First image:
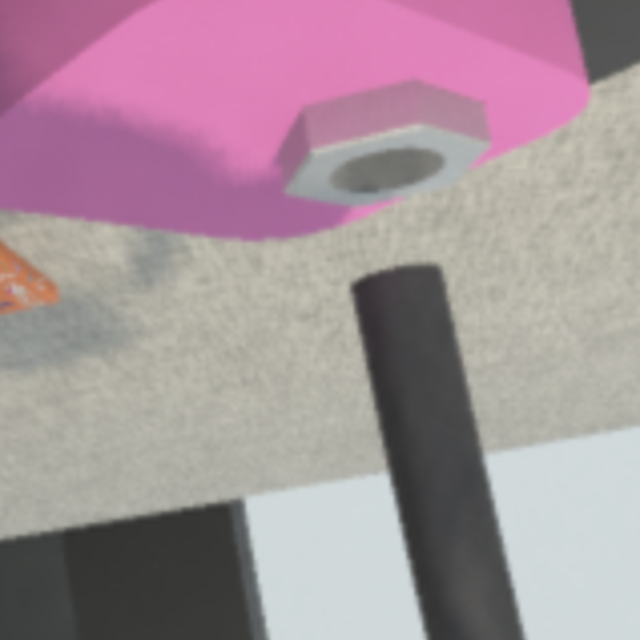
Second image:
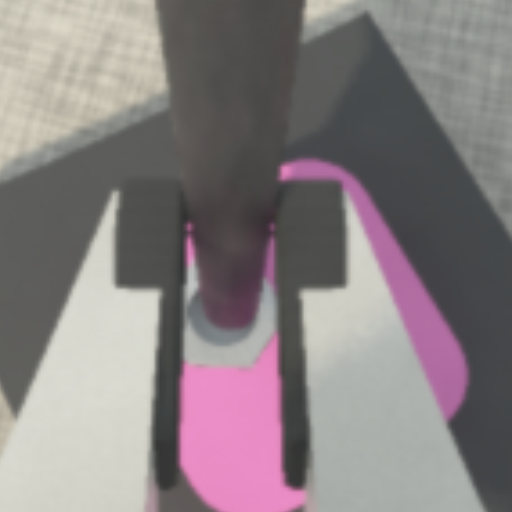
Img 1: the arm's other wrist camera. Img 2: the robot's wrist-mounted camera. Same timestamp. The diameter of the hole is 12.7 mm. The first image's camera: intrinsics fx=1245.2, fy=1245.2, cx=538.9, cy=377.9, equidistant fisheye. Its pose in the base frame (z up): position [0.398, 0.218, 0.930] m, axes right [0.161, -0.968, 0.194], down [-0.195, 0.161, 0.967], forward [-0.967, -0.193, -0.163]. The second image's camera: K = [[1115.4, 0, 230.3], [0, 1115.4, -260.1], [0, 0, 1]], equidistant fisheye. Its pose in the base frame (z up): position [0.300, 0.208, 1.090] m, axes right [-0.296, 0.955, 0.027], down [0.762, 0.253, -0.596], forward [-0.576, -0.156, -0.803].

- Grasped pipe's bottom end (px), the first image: [396, 278]
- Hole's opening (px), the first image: [387, 171]
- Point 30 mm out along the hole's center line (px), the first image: [437, 447]
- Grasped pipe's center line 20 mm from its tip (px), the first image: [436, 465]
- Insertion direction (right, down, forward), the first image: [-0.19, -0.97, 0.16]
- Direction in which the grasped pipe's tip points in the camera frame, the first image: [-0.22, -0.96, 0.14]
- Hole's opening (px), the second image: [223, 312]
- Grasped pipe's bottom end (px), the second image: [230, 303]
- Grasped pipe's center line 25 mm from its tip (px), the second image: [230, 277]
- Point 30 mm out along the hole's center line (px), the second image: [227, 288]
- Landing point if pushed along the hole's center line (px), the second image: [228, 311]
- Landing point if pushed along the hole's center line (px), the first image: [378, 173]
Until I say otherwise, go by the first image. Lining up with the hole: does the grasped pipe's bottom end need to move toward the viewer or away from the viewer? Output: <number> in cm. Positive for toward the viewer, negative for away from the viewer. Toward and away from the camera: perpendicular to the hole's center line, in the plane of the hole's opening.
+0.03
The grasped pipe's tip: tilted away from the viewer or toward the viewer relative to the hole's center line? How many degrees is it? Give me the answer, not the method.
1° toward
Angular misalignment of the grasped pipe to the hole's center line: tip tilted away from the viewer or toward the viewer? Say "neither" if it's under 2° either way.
neither
